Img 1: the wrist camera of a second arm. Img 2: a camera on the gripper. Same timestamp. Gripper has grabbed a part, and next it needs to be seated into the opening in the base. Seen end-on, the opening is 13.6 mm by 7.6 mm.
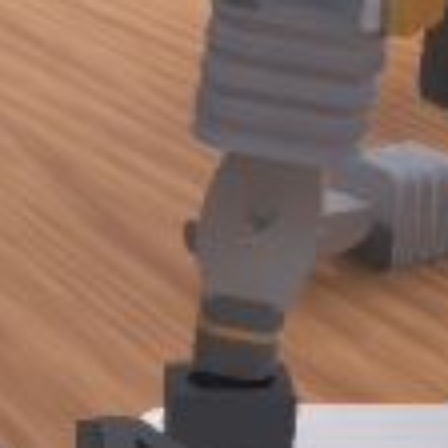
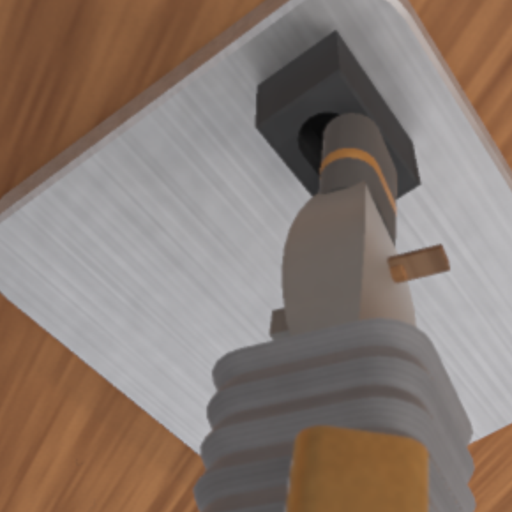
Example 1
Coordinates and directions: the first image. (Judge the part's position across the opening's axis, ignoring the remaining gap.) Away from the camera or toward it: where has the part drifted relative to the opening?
Away from it
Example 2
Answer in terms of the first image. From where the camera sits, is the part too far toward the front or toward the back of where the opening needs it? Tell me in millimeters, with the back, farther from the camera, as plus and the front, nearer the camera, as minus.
+2.8 mm
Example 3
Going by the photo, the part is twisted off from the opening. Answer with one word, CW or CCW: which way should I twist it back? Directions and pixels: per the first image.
CCW
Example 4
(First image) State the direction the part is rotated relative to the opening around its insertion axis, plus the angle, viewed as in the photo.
clockwise, 13°
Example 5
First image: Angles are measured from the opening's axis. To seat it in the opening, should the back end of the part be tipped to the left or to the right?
left
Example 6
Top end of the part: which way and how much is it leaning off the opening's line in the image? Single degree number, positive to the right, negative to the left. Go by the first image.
6°
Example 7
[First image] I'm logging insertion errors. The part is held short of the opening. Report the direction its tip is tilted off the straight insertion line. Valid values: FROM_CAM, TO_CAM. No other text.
FROM_CAM
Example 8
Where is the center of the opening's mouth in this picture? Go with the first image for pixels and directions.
(230, 378)
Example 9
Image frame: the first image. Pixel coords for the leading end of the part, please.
(231, 364)
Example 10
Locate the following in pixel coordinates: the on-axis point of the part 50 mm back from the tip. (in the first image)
(292, 62)
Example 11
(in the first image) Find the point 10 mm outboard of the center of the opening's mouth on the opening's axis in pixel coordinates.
(234, 319)
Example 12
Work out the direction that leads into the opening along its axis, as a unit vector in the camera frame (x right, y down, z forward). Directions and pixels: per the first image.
[-0.01, 0.88, 0.47]
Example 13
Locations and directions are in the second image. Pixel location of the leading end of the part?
(361, 154)
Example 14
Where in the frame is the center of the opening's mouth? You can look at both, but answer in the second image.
(341, 158)
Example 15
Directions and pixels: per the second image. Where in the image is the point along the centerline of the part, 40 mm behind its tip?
(348, 400)
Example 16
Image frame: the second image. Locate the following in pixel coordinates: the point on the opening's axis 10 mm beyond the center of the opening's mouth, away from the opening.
(344, 199)
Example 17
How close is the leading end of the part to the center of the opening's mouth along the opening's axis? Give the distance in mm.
1.2 mm
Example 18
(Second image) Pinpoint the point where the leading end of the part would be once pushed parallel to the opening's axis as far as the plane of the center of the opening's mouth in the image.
(360, 150)
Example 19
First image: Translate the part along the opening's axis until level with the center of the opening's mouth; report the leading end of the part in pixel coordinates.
(231, 371)
